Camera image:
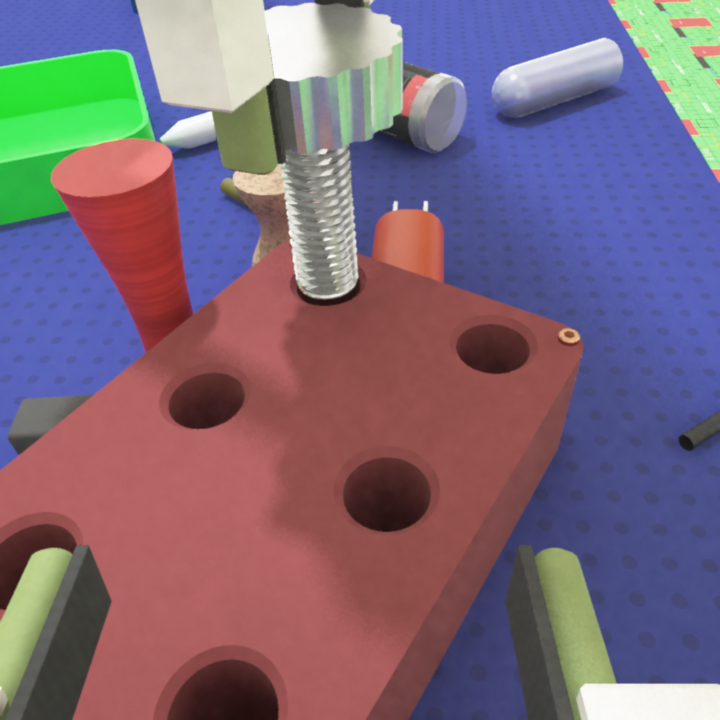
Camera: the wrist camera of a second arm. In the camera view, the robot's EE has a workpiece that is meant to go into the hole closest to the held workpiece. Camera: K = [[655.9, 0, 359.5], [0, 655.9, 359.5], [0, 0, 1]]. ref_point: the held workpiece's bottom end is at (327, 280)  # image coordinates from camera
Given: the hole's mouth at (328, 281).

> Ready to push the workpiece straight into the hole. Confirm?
Yes. It's lined up and straight, so guide it straight in.
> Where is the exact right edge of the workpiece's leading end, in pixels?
(355, 278)
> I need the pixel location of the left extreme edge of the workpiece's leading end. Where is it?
(299, 283)
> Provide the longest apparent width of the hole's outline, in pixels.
65 px
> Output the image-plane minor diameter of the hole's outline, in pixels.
39 px
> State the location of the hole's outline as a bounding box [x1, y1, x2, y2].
[296, 262, 360, 301]
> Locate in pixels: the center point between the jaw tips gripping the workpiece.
(306, 116)
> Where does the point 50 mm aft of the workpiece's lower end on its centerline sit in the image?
(312, 134)
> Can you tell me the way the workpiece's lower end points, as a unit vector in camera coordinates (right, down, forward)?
[0.04, 0.69, 0.72]
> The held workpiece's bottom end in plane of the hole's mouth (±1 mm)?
yes
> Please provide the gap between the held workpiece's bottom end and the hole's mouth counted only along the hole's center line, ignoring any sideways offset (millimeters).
0.5 mm
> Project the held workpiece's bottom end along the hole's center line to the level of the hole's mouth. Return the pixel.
(327, 282)
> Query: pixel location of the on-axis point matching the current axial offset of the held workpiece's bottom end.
(328, 280)
